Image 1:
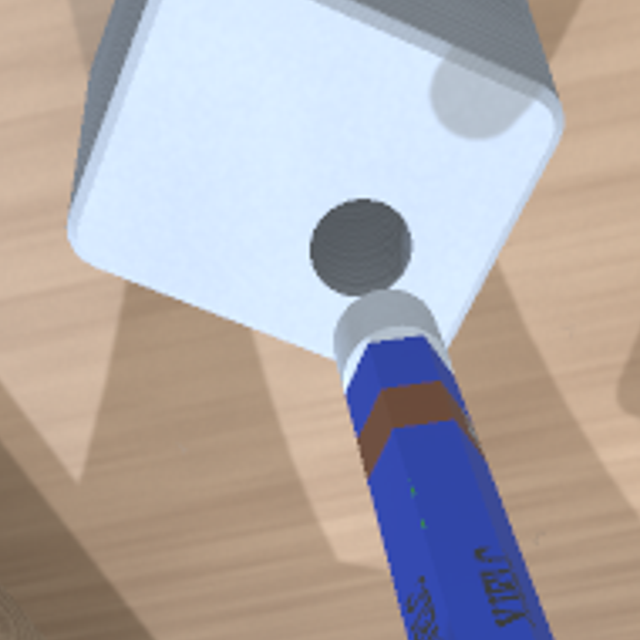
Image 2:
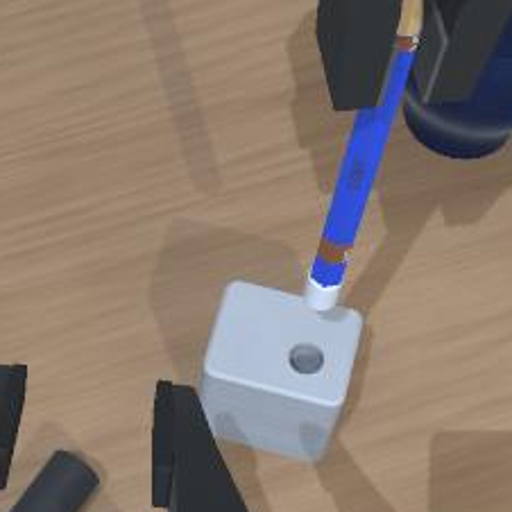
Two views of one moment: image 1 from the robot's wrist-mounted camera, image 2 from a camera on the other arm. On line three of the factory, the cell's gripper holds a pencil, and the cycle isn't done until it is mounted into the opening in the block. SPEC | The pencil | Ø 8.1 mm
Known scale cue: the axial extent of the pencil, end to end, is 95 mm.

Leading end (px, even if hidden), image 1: (384,335)
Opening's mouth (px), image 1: (360,248)
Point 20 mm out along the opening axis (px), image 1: (373,359)
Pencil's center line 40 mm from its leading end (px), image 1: (463,585)
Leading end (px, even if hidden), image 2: (319,299)
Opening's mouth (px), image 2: (306,358)
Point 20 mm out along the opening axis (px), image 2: (317,318)
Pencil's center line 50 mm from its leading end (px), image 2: (364,151)
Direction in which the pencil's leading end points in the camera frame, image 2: [-0.06, 0.54, 0.84]
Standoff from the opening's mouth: 23 mm
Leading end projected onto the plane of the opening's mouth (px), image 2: (305,345)
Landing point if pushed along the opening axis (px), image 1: (368,209)

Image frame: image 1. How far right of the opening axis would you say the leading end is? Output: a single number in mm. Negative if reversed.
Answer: 1

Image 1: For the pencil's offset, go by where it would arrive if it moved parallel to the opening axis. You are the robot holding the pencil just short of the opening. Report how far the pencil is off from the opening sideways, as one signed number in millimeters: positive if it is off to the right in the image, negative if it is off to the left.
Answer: +1 mm

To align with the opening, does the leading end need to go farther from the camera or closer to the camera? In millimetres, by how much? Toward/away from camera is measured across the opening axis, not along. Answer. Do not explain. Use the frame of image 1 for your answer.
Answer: Farther, 3 mm

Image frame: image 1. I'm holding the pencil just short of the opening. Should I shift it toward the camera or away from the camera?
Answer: I should shift it away from the camera.

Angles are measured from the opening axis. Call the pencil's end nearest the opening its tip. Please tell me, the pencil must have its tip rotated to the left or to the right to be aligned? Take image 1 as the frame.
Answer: To the right.

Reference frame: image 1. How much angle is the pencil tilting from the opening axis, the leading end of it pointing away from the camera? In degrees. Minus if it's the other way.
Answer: 5.4

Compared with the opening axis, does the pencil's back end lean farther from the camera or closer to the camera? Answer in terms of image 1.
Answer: Closer

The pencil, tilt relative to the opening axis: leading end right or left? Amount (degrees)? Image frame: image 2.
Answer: Left, 0.5 deg
